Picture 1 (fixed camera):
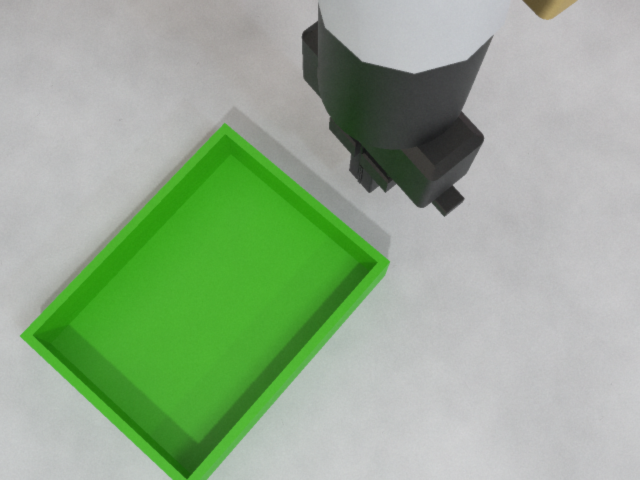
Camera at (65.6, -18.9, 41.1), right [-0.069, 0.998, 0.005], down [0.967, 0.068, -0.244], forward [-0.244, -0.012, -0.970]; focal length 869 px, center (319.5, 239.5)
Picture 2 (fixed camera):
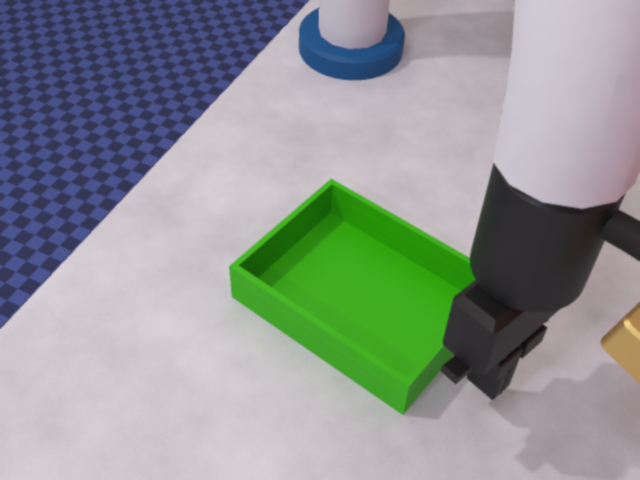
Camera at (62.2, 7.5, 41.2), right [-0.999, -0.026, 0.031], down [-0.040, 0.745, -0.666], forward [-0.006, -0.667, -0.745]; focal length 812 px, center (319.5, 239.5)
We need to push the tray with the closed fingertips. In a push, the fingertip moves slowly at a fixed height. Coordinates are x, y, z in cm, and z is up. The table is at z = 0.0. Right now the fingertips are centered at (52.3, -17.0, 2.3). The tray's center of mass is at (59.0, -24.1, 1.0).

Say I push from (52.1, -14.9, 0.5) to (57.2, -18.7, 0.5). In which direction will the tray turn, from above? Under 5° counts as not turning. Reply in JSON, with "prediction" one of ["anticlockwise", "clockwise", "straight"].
{"prediction": "clockwise"}
